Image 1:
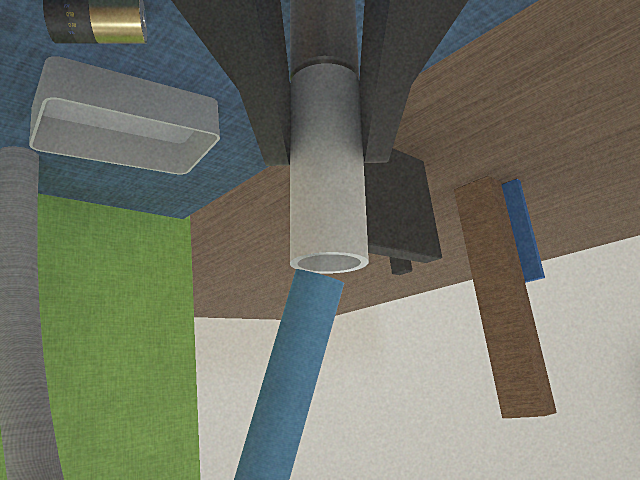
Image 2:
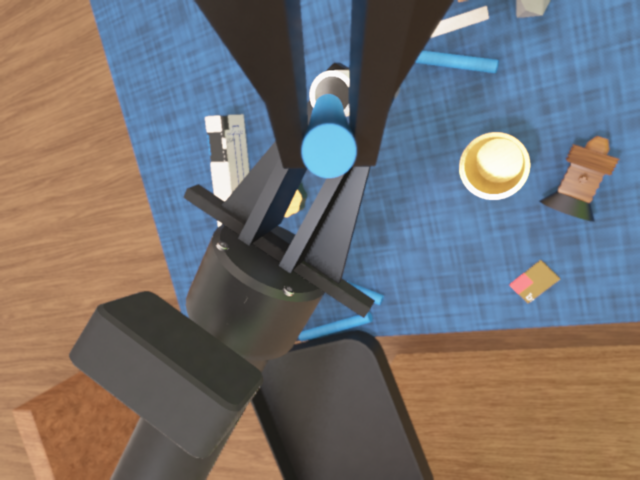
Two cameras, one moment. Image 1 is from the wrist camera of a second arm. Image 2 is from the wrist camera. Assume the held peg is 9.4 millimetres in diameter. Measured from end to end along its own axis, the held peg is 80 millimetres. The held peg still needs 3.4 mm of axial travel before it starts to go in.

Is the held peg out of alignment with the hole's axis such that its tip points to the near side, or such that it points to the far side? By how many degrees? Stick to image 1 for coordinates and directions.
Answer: Near side, 9°
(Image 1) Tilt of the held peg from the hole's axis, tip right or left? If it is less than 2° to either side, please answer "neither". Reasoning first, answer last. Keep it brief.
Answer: Tip at [319, 276]
30 mm back along its center line: [273, 439]
If it were straight, that would be at [323, 450]
The difference has a component of 51.3 px left
At about 5.81 px/mm, that's 51.3 / 5.81 = 8.8 mm
Its tail end leans asin(8.8 / 30) = 17° that way, so its tip points right
Answer: Right
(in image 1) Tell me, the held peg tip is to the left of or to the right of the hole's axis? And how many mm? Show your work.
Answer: Tip at [319, 276], hole at [329, 263]
Gap along the axis ≈ 3.4 mm
Pushed straight in, it lands at [319, 258]
Its miss has a component of 9.4 px left
Scale that way ≈ 5.22 px/mm
Offset = 9.4 / 5.22 = 1.8 mm
Answer: Left, 1.8 mm
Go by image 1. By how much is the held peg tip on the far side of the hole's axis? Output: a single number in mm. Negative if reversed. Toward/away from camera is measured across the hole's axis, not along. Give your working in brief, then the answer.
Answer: Image 1: tip at [319, 276], hole at [329, 263]
Image 2: tip at [328, 108], hole at [331, 95]
Let g be the gap along the axis, d the offset away from image 1's camera, and s the offset to the right in image 1
s ≈ -1.8 mm
In image 1 it looks 2.3 mm out along the axis: 0.96 g + 0.27 d = 2.3
In image 2 it looks 3.9 mm across the axis (down is positive): -0.79 d - 0.62 s = 3.9
Solving: g = 3.4 mm, d = -3.5 mm
Answer: -3.5
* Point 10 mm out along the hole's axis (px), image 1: [330, 314]
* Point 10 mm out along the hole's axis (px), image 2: [321, 97]
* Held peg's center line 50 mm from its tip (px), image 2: [328, 129]
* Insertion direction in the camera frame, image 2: [0.35, -0.31, 0.88]
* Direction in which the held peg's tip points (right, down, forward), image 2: [0.02, -0.34, 0.94]
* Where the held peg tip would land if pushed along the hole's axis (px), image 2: [331, 108]
